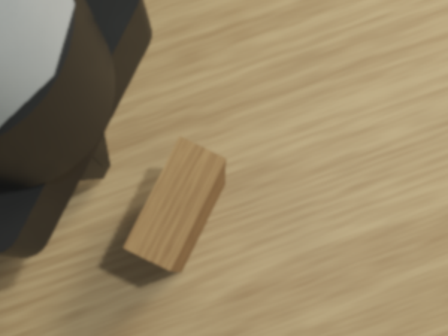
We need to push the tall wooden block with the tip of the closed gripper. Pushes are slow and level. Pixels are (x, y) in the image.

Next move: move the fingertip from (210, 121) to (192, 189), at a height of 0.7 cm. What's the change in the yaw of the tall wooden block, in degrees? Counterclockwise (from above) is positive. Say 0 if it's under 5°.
0
